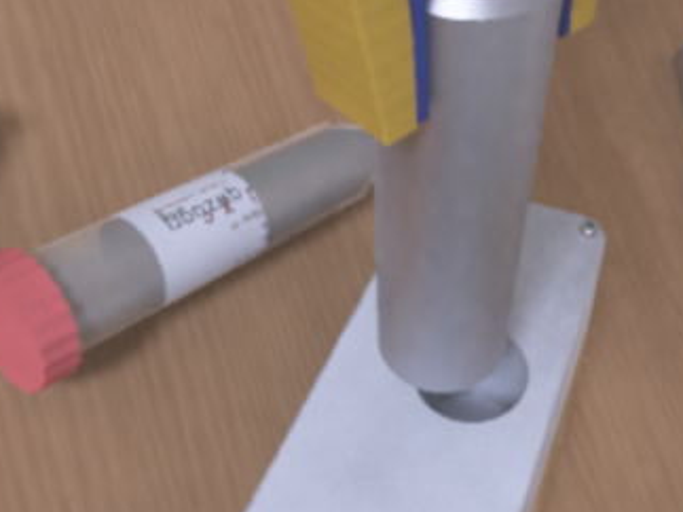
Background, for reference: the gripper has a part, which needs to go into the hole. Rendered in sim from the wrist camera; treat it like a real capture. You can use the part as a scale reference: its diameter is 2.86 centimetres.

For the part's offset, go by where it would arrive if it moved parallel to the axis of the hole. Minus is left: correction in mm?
7.1 mm

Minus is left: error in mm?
-7.1 mm

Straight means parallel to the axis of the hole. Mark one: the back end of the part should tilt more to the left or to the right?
left

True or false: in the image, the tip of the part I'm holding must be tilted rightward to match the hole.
True

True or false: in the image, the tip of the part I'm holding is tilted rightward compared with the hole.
False

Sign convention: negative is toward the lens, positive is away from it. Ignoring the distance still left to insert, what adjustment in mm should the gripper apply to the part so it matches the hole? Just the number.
6.8

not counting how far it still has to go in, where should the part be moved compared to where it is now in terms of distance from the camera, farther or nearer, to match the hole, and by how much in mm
farther, 6.8 mm

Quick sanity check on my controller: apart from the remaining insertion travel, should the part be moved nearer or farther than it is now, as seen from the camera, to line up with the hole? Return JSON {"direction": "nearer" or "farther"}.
{"direction": "farther"}
